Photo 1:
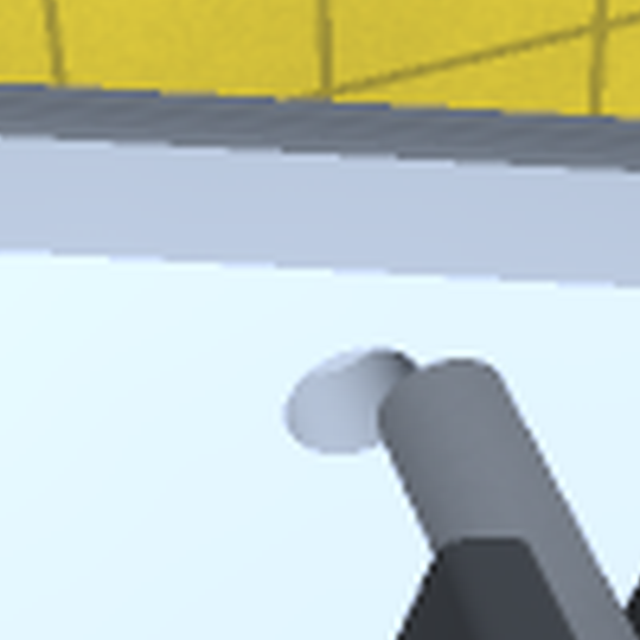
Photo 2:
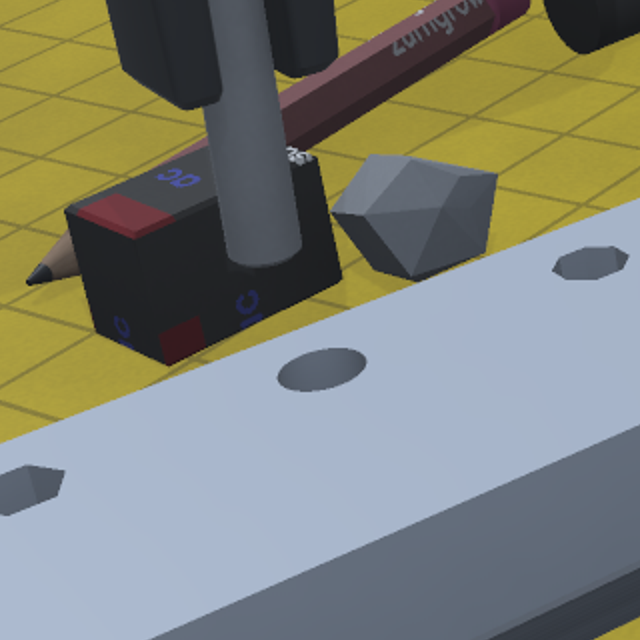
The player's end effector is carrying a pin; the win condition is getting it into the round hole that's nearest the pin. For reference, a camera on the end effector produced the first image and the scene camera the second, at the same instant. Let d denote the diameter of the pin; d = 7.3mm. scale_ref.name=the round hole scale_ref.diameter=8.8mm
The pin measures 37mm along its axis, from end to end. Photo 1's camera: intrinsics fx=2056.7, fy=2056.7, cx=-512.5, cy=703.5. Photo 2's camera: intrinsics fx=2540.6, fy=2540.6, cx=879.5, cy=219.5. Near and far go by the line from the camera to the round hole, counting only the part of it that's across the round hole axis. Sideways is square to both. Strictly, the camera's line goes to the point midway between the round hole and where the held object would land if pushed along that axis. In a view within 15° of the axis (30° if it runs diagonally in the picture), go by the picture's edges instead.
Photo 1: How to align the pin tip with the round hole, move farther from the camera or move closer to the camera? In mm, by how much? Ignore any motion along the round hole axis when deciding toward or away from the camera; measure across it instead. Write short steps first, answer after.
Photo 1: leading end at (437, 400), round hole at (355, 402)
Photo 2: leading end at (265, 254), round hole at (322, 369)
Let g be the gap along the axis, d the offset away from photo 1's camera, and s the offset to the right in photo 1
s ≈ 4.4 mm
In photo 1 it looks 1.7 mm out along the axis: 0.66 g + 0.75 d - 0.02 s = 1.7
In photo 2 it looks 12.4 mm out along the axis: 0.89 g - 0.26 d + 0.37 s = 12.4
Solving: g = 10.2 mm, d = -6.6 mm
So: 6.6 mm farther
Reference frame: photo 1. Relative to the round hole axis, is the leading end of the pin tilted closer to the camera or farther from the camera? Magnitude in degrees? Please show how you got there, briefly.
If it were straight, the pin would be seen about 42° from end-on
It's seen about 45° from end-on
Its back end leans 45 - 42 = 3° farther from the camera, so its leading end points closer to the camera
So: 3 degrees closer
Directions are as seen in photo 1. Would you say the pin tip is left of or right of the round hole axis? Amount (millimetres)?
4.4 mm right
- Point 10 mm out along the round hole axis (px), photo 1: (393, 501)
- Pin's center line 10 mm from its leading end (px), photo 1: (491, 513)
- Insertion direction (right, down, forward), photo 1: [0.05, -0.72, 0.69]
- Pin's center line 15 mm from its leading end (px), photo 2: (242, 115)
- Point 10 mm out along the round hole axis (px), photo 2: (302, 279)
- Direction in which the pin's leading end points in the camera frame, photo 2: [0.05, 0.91, 0.42]
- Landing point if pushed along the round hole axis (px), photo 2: (286, 343)
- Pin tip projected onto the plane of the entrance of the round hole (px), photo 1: (394, 301)
